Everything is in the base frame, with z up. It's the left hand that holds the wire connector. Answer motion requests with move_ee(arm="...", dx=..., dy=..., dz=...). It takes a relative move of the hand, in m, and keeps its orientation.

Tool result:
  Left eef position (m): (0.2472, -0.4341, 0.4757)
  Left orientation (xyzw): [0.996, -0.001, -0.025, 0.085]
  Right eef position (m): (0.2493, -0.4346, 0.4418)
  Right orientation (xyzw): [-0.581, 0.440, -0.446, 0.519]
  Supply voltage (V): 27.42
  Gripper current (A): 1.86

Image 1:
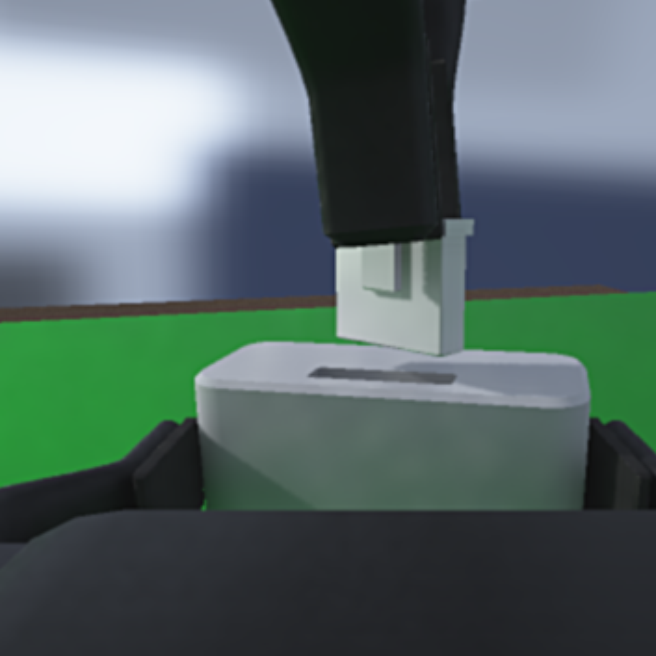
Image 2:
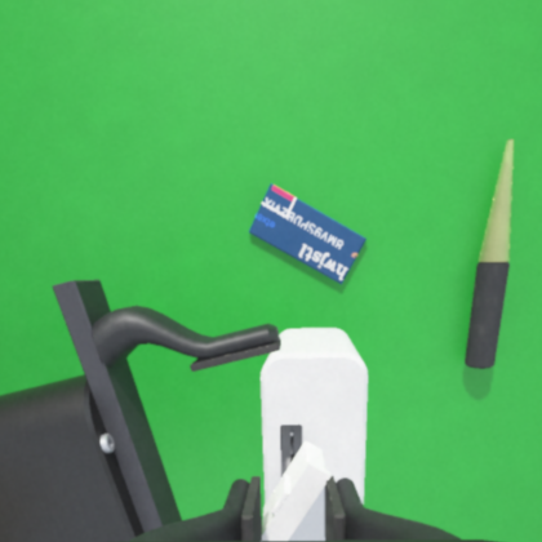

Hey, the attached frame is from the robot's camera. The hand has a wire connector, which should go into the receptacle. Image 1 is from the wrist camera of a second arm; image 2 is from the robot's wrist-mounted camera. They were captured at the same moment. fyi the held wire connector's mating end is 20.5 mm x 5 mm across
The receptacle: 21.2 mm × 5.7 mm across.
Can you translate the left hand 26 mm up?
move_ee(arm="left", dx=0.0000, dy=0.0000, dz=0.0260)
